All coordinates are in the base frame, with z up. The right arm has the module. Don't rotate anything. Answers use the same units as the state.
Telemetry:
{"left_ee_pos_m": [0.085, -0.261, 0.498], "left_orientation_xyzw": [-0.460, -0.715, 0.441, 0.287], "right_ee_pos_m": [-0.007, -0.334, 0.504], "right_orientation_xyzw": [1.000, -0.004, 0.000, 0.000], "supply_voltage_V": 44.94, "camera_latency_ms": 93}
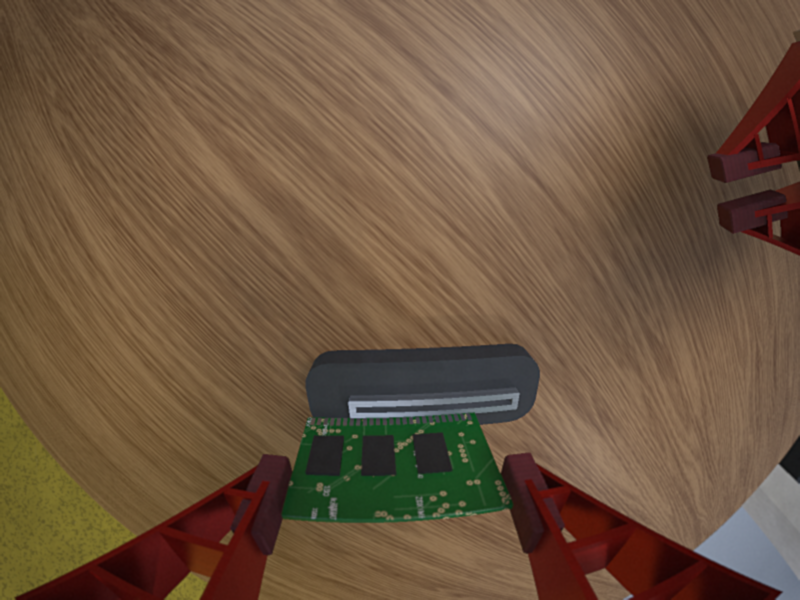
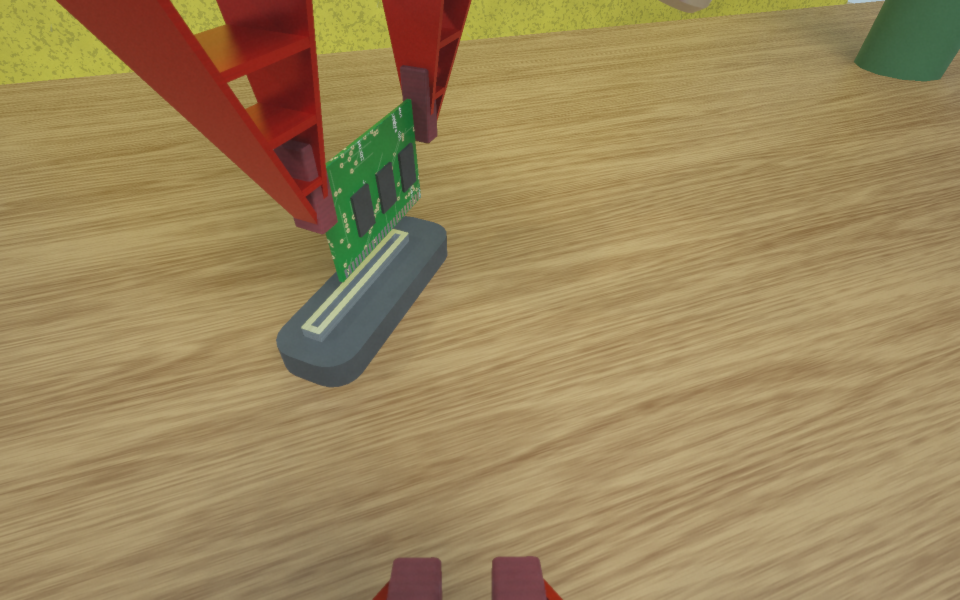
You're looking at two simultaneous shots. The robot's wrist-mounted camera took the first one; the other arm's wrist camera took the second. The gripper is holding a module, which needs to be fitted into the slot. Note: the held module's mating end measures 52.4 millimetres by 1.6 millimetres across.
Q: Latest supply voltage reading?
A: 44.94 V
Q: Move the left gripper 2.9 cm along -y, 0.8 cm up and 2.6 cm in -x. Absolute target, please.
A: [0.059, -0.290, 0.506]
